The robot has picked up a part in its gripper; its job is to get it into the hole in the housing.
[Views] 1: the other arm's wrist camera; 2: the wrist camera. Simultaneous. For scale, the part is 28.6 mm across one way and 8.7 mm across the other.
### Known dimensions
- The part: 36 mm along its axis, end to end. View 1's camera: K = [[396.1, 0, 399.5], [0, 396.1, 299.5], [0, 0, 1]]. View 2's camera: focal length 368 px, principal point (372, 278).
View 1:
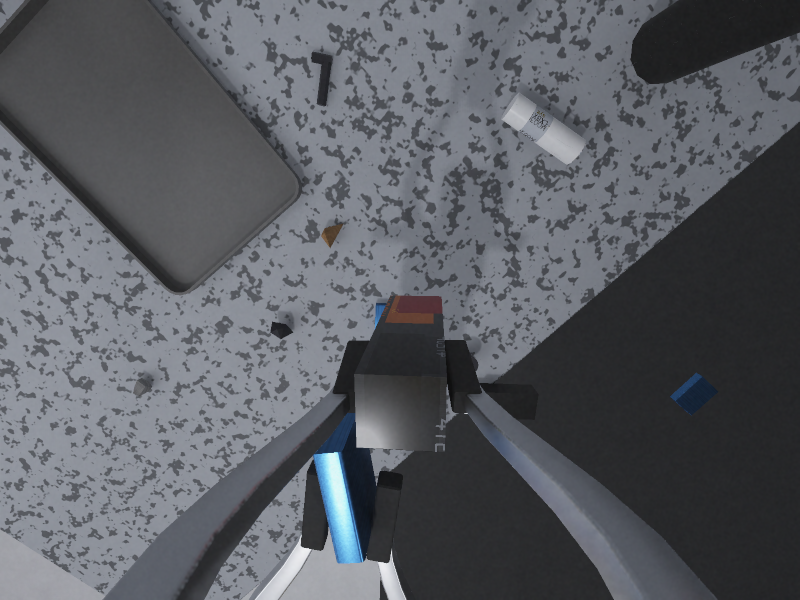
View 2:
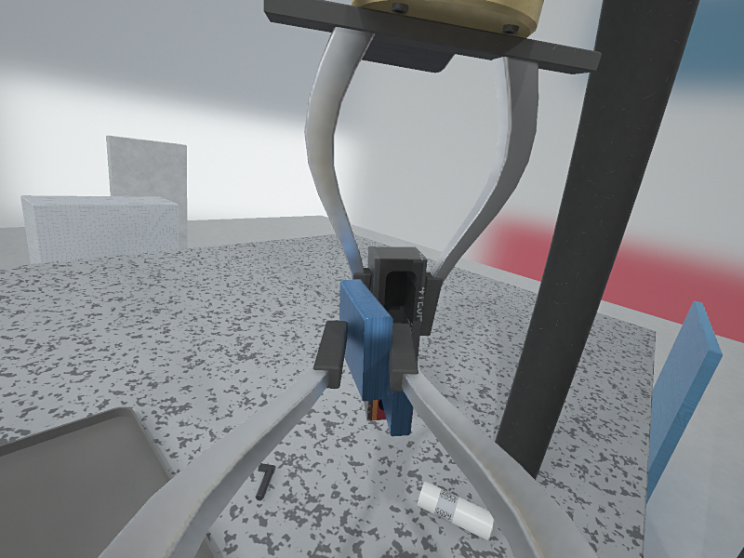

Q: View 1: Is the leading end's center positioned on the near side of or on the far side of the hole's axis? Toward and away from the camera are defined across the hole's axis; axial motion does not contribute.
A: Far side
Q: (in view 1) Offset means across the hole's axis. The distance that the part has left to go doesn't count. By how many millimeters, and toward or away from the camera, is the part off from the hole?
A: 2.7 mm away from the camera.
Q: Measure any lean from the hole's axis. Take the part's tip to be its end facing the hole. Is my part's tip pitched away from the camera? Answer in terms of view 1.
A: Yes.
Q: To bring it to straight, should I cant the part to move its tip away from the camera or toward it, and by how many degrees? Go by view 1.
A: Tip toward the camera, 2.4°
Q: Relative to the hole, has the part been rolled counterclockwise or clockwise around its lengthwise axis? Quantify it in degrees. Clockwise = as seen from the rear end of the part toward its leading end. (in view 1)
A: 0.0 degrees
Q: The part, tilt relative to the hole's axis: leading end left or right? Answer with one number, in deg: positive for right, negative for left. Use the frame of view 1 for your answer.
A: -8.4
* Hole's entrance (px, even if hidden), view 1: (408, 406)
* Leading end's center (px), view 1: (339, 424)
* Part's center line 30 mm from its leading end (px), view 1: (356, 508)
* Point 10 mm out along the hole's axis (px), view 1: (408, 436)
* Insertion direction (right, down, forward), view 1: [0.00, -0.97, -0.25]
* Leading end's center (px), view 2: (350, 314)
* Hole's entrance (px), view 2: (399, 308)
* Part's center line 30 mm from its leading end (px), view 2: (371, 350)
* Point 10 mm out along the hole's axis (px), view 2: (404, 318)
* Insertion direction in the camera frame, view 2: [-0.13, -0.32, 0.94]
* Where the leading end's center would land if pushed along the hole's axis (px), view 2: (349, 307)
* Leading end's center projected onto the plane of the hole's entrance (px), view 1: (338, 404)
